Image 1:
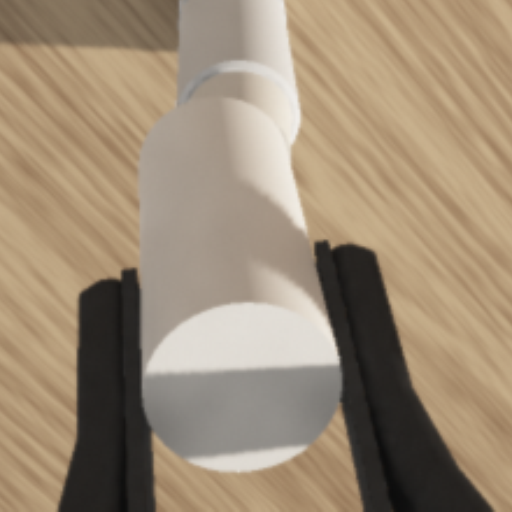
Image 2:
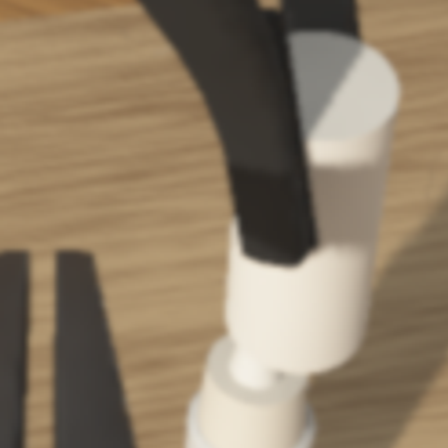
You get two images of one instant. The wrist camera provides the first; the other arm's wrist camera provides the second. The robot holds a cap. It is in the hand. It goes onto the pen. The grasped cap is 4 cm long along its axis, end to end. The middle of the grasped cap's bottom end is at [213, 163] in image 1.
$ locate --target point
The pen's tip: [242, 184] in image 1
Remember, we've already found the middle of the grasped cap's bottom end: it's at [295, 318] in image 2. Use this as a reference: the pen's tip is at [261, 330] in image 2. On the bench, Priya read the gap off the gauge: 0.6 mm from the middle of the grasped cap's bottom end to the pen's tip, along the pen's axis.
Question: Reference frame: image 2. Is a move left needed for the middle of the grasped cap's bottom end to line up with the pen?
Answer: yes

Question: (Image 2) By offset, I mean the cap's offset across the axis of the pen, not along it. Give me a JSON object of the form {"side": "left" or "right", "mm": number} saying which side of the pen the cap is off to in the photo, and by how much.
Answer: {"side": "right", "mm": 3.9}

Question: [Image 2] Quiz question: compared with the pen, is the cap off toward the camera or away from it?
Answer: Away from it

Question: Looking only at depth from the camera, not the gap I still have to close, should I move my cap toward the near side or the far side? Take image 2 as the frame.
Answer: Toward the near side.

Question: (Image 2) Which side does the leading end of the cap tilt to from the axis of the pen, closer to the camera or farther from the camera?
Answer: farther

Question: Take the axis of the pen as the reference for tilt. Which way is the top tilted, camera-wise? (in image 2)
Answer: Toward the camera.
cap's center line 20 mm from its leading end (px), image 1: [226, 260]
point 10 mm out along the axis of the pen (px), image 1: [244, 230]
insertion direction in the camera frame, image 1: [-0.05, -0.33, 0.94]
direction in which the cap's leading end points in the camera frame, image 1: [-0.10, -0.32, 0.94]
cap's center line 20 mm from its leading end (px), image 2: [307, 207]
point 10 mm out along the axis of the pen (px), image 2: [267, 273]
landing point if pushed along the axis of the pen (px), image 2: [295, 322]
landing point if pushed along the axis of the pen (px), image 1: [213, 160]
